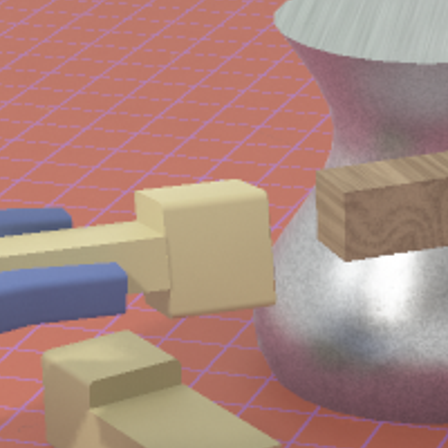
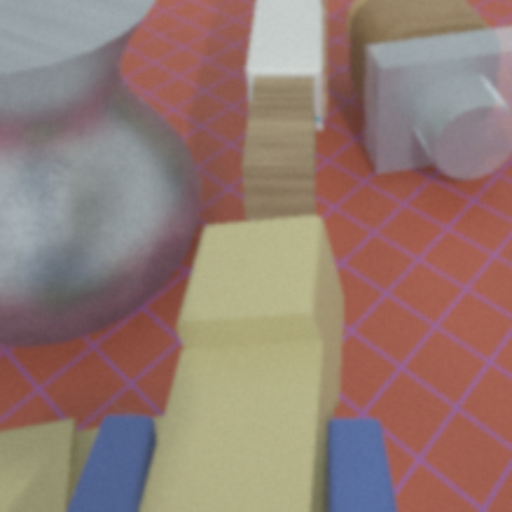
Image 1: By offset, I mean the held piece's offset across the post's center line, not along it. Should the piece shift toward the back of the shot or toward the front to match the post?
Toward the front

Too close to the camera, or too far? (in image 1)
Too far.

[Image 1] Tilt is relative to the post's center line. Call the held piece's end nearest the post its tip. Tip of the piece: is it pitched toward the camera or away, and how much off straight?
Toward, 4°

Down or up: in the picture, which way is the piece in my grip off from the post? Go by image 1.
down

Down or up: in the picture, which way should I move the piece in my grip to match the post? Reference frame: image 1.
up

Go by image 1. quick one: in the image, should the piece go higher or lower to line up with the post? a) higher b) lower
a
